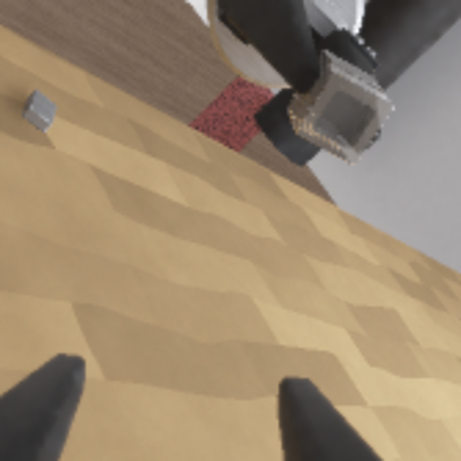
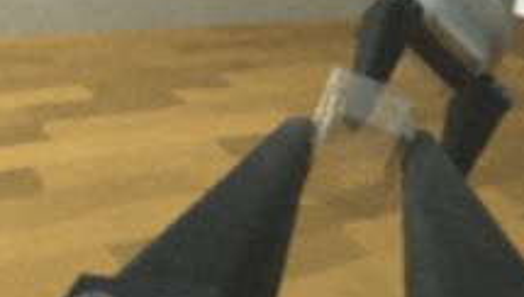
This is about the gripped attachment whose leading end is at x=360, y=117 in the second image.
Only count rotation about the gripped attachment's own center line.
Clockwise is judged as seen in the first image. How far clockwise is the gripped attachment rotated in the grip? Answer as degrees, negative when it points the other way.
-15

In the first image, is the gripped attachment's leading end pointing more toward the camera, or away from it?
Toward
